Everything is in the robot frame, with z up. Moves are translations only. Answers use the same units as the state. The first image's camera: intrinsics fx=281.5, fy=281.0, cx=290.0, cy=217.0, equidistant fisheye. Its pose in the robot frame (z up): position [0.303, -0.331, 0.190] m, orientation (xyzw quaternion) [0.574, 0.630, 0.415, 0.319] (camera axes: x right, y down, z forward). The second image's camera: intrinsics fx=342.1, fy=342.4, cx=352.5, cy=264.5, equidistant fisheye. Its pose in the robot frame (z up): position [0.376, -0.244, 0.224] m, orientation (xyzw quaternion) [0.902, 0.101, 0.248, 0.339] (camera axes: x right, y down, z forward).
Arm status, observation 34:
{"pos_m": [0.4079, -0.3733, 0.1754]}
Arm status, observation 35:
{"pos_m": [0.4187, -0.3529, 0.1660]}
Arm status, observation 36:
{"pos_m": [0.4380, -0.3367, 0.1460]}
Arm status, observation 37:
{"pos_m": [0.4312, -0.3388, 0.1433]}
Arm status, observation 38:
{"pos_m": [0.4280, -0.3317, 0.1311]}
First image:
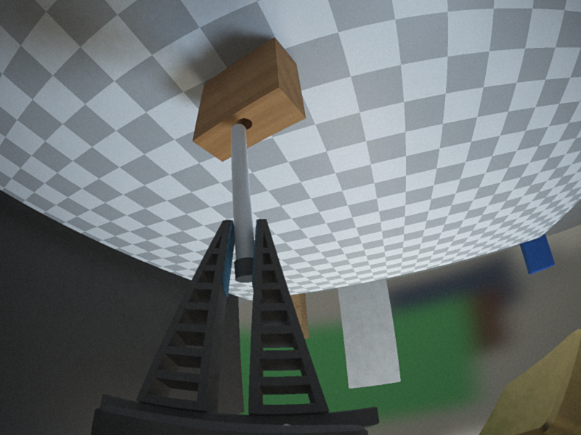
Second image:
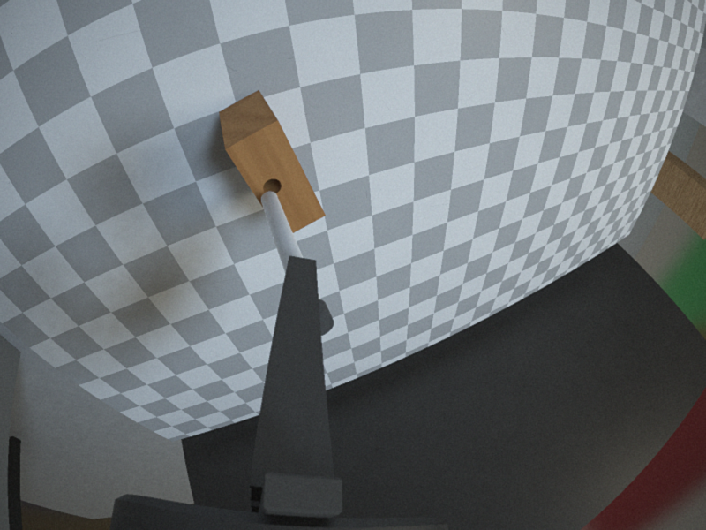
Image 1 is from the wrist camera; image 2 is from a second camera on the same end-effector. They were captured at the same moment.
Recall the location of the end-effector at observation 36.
[0.4380, -0.3367, 0.1460]
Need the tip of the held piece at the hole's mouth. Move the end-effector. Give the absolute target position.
[0.4305, -0.3281, 0.1241]
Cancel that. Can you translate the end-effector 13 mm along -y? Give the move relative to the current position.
[0.0000, -0.0130, 0.0000]
